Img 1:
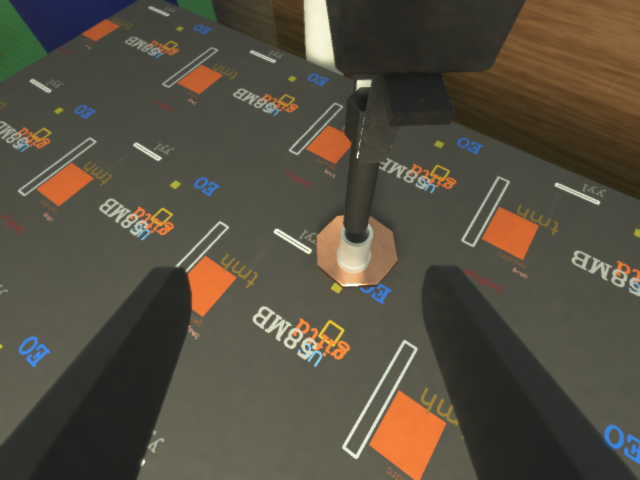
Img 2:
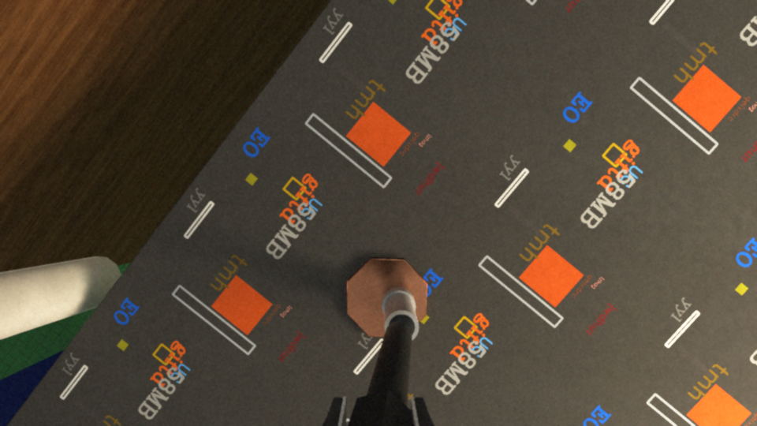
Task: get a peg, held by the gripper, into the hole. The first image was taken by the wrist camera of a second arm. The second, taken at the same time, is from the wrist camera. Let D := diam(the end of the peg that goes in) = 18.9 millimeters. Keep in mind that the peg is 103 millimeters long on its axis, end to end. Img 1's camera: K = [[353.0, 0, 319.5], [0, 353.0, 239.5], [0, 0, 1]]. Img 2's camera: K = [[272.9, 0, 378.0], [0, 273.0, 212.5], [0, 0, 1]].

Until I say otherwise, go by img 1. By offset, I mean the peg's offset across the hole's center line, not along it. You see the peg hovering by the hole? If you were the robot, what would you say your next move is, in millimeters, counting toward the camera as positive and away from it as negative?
+2 mm
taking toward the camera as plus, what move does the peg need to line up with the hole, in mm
+2 mm
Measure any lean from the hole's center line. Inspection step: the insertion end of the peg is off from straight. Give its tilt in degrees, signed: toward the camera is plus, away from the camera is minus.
8°
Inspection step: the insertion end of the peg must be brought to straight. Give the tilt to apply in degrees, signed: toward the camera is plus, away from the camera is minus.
-8°
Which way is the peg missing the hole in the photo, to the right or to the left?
It's missing it to the left.
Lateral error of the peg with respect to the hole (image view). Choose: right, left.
Left
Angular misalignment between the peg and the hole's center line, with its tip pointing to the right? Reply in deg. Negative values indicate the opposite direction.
-1
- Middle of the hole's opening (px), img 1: [356, 232]
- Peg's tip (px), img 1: [355, 223]
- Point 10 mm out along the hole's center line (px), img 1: [357, 225]
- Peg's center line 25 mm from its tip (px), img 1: [358, 201]
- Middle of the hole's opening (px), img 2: [401, 327]
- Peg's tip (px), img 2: [398, 334]
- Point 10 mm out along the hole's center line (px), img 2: [402, 333]
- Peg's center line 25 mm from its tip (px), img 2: [395, 353]
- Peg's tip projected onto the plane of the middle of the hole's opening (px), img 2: [397, 328]
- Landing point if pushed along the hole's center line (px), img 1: [354, 229]
